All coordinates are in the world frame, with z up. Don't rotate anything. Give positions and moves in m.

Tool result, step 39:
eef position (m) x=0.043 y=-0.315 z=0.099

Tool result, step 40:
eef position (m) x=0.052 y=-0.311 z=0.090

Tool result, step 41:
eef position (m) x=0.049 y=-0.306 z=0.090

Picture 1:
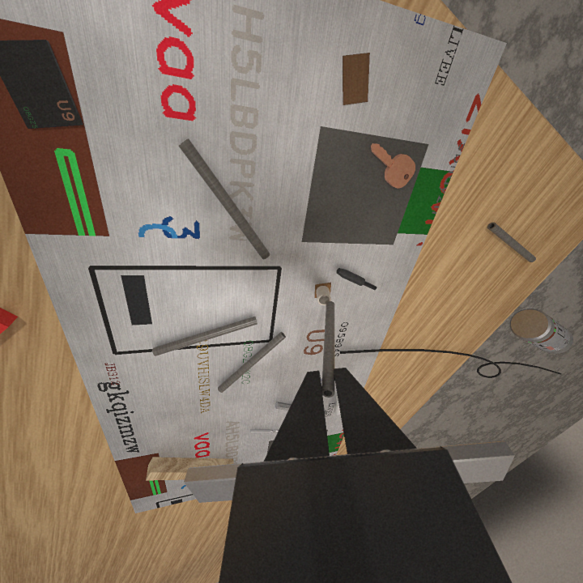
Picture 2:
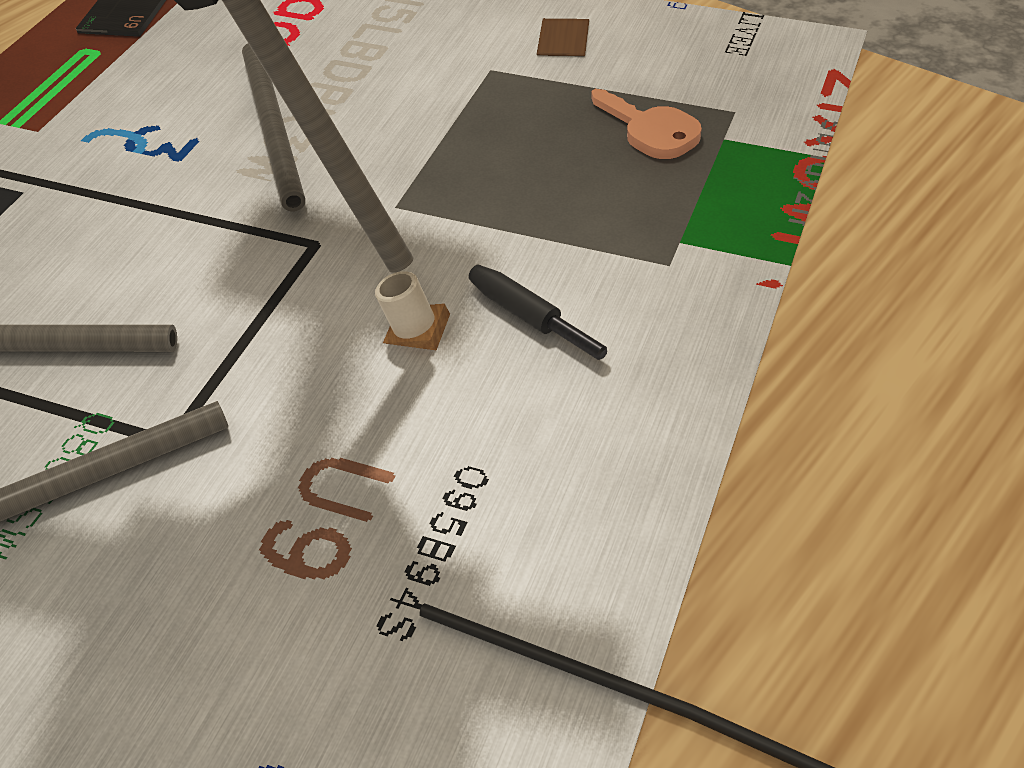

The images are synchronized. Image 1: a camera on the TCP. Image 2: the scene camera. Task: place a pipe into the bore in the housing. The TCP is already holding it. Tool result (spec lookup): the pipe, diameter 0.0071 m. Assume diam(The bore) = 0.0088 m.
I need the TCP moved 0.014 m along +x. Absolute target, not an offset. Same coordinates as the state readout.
x=0.063 y=-0.306 z=0.090
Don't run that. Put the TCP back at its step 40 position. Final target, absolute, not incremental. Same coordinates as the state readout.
x=0.052 y=-0.311 z=0.090
